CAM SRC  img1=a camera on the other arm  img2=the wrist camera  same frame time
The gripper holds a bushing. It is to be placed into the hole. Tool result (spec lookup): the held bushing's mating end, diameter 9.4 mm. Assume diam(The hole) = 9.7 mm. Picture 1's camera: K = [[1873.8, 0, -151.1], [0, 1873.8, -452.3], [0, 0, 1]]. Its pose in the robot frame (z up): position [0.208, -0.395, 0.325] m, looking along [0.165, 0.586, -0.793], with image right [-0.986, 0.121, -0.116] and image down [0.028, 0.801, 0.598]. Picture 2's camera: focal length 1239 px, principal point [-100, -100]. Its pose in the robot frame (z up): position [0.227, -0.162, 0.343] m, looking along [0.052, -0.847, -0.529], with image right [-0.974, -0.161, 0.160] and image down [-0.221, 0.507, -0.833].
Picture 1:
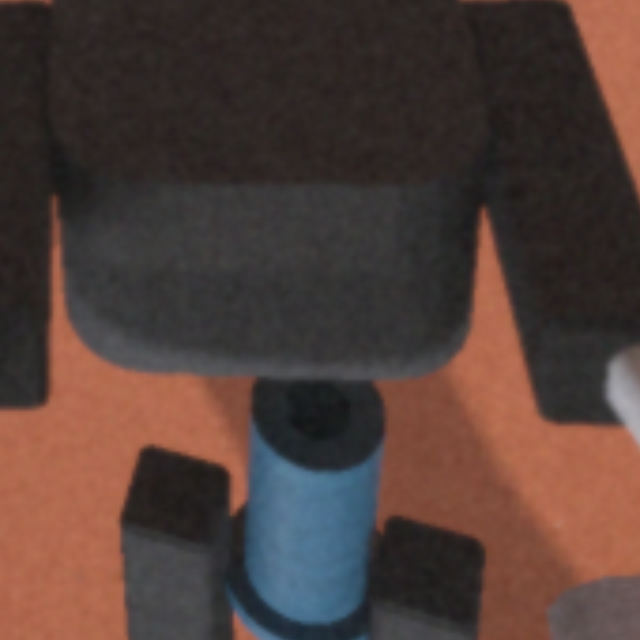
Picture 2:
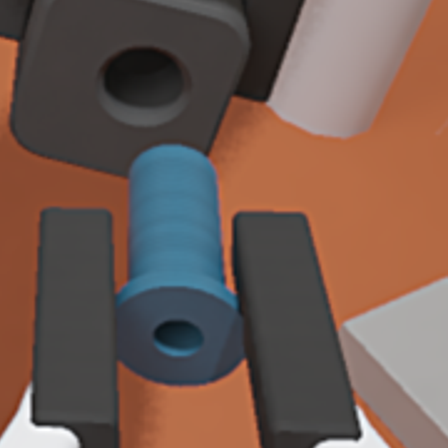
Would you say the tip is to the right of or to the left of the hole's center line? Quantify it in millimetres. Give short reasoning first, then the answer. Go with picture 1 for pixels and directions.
Tip at [317, 409], hole at [285, 221]
Gap along the axis ≈ 18.5 mm
Pushed straight in, it lands at [322, 232]
Its miss has a component of 37.9 px to the right
Scale that way ≈ 15.6 px/mm
Offset = 37.9 / 15.6 = 2.4 mm
=> right, 2.4 mm

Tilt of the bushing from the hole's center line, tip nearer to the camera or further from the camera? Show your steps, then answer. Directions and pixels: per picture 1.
Tip at [317, 409]
20 mm back along its center line: [306, 561]
If it were straight, that would be at [313, 574]
The difference has a component of 12.0 px further from the camera
At about 12.59 px/mm, that's 12.0 / 12.59 = 1.0 mm
Its back end leans asin(1.0 / 20) = 3° that way, so its tip points nearer to the camera
=> nearer

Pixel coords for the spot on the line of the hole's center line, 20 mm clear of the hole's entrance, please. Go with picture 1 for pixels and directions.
[282, 410]

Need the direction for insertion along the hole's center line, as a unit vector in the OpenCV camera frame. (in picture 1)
[-0.11, -0.86, -0.50]

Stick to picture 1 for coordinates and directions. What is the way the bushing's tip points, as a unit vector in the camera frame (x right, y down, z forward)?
[-0.09, -0.83, -0.54]

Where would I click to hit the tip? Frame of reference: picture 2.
[172, 180]

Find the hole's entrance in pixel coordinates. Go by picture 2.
[143, 86]

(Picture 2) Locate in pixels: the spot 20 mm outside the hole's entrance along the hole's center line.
[149, 189]

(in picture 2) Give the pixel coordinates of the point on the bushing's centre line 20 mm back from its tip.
[177, 320]

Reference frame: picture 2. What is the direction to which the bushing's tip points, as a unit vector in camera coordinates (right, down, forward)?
[0.17, -0.46, 0.87]

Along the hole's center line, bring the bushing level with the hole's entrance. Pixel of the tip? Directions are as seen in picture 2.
[164, 85]
